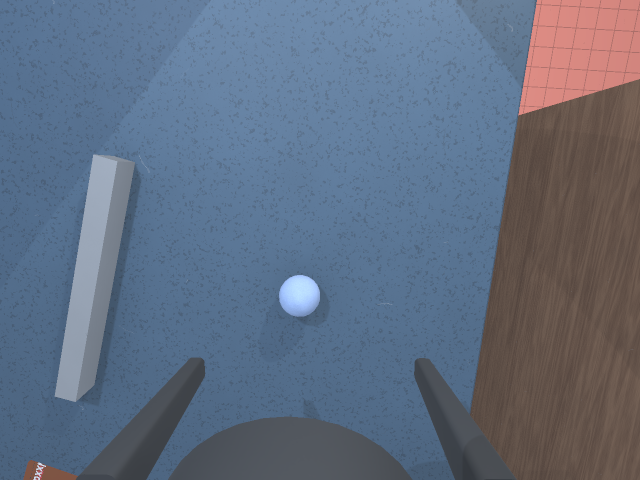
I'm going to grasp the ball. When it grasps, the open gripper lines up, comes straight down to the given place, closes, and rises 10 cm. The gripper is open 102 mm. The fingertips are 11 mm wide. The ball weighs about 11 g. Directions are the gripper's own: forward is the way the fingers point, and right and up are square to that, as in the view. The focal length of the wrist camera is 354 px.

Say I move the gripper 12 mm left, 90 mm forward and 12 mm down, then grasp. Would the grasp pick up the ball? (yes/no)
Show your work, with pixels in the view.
Open fingertips: [231, 316] and [368, 316]
Their height above the table: 38 mm
Way in: clear.
Between the pads: nothing. They close 6 mm short of it.
Answer: no
